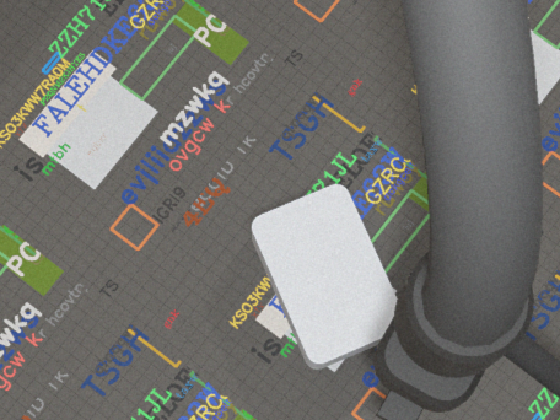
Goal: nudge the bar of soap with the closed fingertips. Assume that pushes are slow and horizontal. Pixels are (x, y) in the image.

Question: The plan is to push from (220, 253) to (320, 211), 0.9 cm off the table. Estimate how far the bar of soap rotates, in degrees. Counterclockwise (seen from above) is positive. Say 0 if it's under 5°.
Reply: -39
